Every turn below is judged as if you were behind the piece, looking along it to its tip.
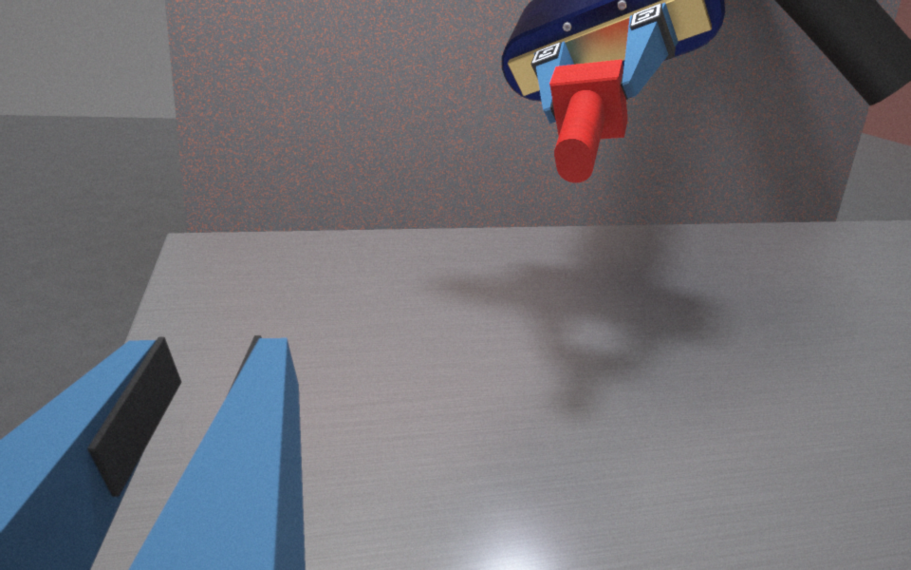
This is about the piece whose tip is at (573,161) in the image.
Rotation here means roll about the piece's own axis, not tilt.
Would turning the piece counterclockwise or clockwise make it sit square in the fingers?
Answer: Clockwise
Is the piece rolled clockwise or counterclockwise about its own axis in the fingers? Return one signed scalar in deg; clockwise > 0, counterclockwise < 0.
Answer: -14
